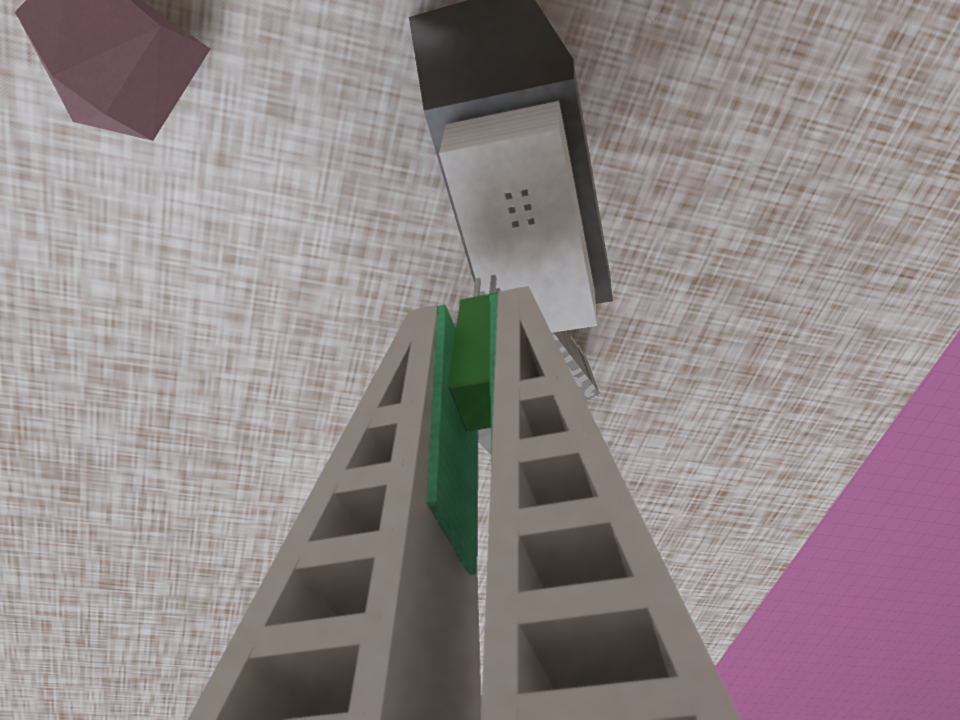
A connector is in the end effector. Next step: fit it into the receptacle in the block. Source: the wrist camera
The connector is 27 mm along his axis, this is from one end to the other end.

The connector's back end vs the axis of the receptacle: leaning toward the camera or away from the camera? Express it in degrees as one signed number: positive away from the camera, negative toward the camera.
0.0
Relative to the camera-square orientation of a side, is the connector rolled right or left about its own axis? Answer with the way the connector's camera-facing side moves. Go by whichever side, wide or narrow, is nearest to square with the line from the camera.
Left
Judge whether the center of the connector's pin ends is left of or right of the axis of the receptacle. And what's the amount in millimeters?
Left, 3.5 mm
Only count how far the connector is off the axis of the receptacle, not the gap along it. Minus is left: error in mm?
-3.5 mm
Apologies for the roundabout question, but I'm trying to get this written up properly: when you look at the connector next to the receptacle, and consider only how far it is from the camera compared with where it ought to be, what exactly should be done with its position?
Move it closer to the camera
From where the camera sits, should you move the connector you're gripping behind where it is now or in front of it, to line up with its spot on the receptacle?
In front
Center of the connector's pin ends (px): (490, 291)
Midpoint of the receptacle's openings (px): (519, 209)
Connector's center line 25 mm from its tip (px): (479, 397)
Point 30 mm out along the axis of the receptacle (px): (512, 325)
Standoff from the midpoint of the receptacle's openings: 7.5 mm
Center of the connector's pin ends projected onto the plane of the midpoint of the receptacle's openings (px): (492, 265)
